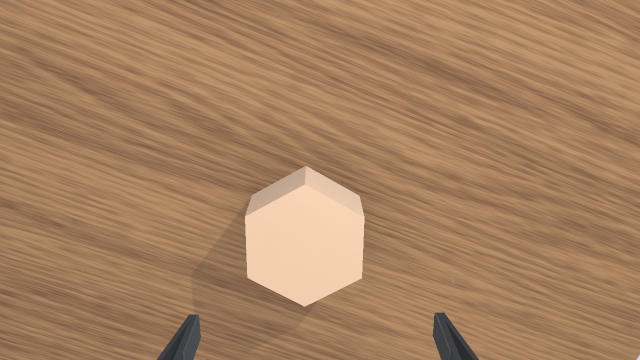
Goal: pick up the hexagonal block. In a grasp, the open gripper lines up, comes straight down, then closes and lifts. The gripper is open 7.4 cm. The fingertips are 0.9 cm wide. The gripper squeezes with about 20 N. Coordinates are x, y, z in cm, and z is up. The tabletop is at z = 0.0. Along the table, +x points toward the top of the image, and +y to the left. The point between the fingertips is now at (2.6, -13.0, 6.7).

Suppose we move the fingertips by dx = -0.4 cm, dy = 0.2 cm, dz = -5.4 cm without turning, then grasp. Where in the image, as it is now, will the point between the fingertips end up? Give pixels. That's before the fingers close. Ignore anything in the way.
(312, 257)

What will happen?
It's held firmly, and lifts cleanly.

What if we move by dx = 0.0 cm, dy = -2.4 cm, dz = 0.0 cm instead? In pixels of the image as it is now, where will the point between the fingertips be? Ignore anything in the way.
(391, 324)

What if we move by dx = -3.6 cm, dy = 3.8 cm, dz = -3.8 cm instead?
(223, 345)

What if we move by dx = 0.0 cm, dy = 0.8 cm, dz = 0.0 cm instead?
(290, 325)

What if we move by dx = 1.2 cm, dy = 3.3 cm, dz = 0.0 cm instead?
(210, 292)

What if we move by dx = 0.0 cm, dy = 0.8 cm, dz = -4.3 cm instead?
(295, 261)
